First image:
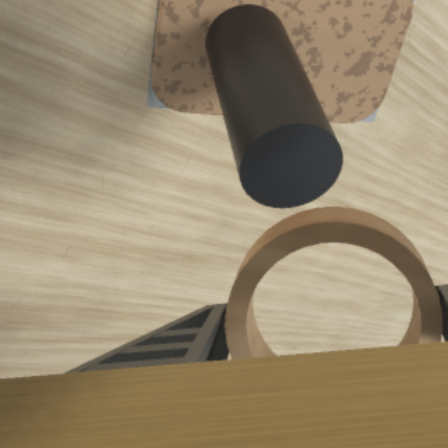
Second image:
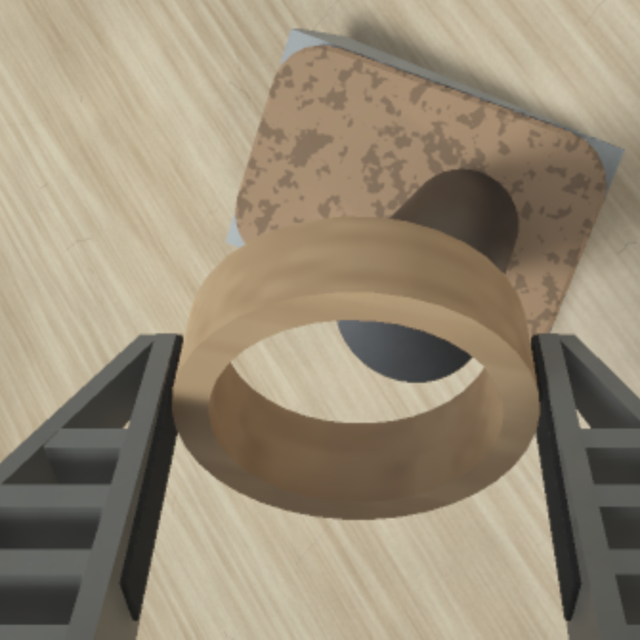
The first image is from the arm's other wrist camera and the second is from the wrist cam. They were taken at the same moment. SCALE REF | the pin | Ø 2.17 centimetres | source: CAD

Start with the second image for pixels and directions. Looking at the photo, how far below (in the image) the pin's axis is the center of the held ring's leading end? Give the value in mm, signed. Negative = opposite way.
-6

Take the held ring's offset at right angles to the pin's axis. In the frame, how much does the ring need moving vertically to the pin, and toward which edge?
6 mm, toward the bottom edge

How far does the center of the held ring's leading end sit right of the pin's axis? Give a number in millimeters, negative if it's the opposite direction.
0

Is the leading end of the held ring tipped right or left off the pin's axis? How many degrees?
11° left

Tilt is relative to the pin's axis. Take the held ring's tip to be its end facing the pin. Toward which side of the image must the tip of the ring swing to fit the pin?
Right

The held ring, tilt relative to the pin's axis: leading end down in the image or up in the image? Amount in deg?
29° up

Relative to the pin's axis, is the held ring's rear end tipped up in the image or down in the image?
Down
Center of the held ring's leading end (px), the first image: (333, 302)
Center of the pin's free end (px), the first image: (292, 167)
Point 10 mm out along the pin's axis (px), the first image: (303, 199)
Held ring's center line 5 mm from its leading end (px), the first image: (333, 314)
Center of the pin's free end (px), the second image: (410, 308)
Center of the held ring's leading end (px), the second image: (358, 340)
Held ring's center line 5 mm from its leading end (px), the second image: (357, 379)
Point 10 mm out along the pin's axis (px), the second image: (395, 331)
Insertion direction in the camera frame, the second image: [0.21, -0.17, 0.96]
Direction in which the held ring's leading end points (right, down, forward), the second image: [0.00, -0.63, 0.78]
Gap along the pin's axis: 31 mm
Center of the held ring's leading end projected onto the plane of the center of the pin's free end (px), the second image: (413, 264)
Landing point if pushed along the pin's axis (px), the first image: (293, 190)

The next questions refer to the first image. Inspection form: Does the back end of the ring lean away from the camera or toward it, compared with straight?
The back end leans 31° toward the camera.
